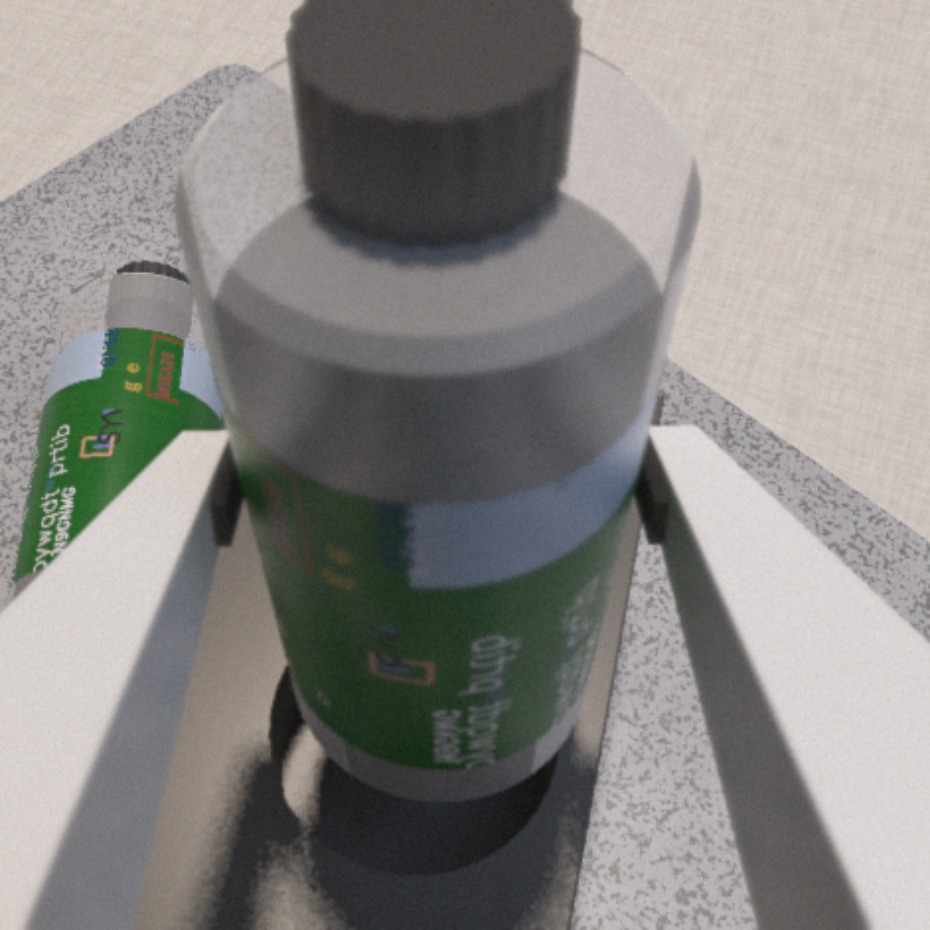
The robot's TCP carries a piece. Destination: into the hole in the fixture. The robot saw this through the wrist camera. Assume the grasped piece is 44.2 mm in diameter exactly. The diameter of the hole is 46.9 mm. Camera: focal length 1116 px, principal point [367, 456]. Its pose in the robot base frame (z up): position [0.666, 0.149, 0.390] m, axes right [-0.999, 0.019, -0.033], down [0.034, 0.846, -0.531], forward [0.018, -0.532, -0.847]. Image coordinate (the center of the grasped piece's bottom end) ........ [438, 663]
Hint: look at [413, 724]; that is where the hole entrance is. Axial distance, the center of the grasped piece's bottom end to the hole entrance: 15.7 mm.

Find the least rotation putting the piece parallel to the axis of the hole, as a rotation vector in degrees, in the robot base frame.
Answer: [-4, -1, 0]
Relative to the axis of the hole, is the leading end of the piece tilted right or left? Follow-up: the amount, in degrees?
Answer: 2° right
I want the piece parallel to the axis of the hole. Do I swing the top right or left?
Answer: right
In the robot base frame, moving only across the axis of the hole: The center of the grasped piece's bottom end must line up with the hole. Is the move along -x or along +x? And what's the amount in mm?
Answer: 3.9 mm +x
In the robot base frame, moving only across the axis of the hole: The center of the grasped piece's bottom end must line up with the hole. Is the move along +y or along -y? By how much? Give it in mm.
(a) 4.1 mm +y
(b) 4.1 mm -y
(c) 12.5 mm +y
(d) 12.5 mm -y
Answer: a
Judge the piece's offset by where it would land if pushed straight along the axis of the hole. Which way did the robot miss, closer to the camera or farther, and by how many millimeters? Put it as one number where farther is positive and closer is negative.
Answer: +4.4 mm
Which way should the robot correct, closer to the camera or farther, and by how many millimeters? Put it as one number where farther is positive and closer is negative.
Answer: -4.4 mm
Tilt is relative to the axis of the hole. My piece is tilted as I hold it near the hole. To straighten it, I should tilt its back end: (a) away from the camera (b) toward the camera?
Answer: b
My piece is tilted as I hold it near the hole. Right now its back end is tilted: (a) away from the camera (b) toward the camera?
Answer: a
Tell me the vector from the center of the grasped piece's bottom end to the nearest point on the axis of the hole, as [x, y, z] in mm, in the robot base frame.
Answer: [3.9, 4.1, 0.0]
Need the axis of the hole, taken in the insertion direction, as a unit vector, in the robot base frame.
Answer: [0.00, 0.00, -1.00]
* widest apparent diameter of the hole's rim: 290 px
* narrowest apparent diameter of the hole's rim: 281 px
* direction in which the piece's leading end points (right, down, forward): [0.06, 0.59, 0.80]
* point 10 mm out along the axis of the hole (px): [413, 702]
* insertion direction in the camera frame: [0.03, 0.53, 0.85]
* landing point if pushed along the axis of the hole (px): [436, 699]
